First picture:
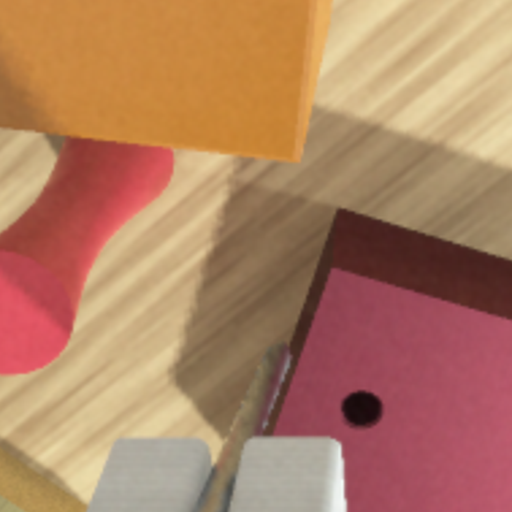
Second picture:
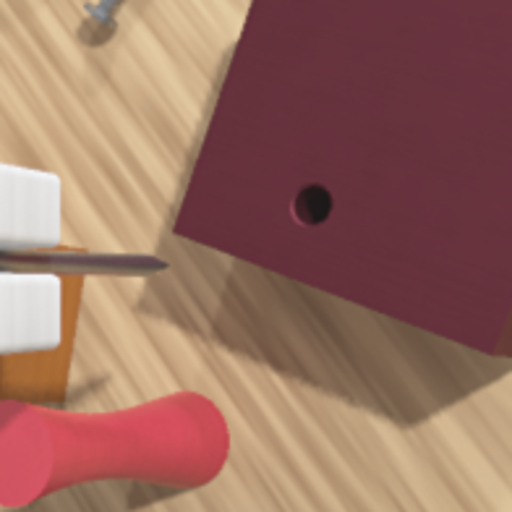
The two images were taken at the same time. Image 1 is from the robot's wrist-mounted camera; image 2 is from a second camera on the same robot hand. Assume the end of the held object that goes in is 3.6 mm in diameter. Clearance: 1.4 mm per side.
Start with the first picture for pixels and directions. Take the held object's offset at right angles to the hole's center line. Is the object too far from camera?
No
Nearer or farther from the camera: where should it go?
farther
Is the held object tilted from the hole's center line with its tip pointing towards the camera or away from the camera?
away
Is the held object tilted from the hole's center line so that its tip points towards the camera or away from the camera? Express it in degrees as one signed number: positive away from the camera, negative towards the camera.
+8
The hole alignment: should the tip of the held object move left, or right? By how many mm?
right, 12 mm
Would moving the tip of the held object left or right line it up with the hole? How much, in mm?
right, 12 mm
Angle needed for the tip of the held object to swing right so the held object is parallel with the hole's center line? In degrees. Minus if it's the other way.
-4
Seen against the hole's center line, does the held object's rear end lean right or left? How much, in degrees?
left, 4°
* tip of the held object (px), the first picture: (283, 342)
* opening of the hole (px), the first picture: (361, 410)
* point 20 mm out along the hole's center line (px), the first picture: (359, 490)
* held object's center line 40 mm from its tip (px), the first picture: (223, 486)
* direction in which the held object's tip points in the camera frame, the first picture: [0.00, -0.19, 0.98]
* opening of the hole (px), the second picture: (311, 205)
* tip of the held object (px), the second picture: (167, 265)
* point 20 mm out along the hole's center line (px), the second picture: (256, 189)
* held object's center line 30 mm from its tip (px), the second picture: (37, 262)
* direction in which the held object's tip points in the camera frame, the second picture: [0.68, 0.00, 0.73]
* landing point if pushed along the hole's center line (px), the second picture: (201, 271)
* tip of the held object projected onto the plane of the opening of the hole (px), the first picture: (290, 304)
